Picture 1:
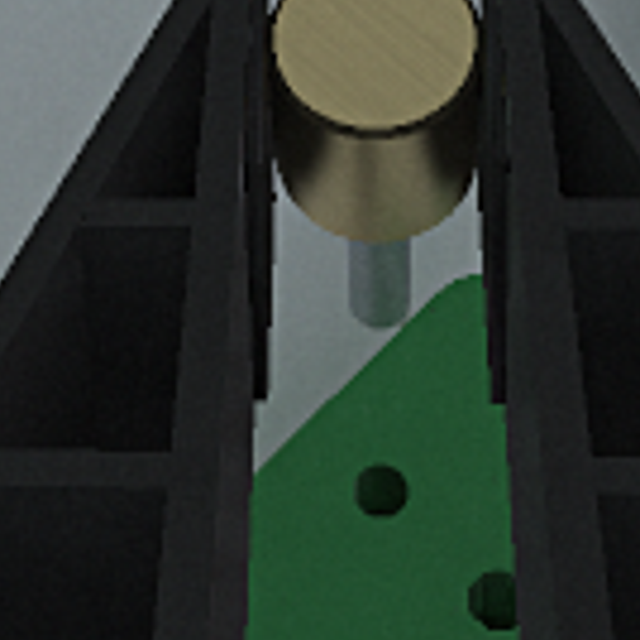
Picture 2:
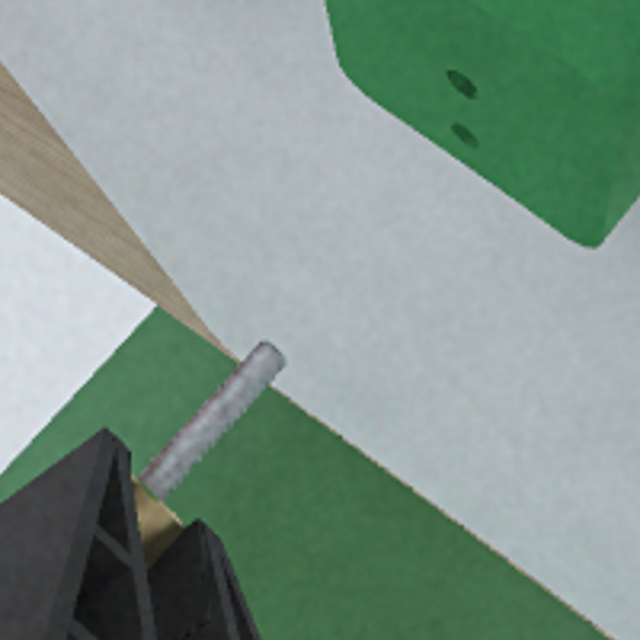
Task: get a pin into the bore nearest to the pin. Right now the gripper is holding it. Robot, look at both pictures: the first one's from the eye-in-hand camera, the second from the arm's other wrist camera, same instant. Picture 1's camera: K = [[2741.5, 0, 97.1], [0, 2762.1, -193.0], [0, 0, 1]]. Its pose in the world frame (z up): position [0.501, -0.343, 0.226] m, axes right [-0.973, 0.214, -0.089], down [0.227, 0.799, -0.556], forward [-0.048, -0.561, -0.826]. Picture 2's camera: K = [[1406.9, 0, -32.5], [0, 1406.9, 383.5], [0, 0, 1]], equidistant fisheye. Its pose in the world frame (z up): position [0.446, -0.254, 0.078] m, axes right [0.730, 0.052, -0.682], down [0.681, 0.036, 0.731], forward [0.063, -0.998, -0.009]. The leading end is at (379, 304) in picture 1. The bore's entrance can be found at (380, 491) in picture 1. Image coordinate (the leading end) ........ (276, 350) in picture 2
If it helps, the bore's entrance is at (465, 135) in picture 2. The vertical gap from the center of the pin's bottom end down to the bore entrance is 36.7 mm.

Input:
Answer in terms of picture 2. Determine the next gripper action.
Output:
It's lined up and straight, so guide it straight in.
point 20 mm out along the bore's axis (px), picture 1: (379, 395)
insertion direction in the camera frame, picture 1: [0.09, 0.56, 0.83]
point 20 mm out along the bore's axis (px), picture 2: (365, 249)
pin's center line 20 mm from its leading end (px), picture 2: (164, 473)
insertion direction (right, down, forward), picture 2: [0.68, -0.73, 0.01]
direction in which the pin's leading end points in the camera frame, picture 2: [0.68, -0.73, 0.01]
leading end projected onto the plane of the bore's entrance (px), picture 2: (465, 135)
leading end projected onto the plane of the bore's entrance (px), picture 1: (381, 492)
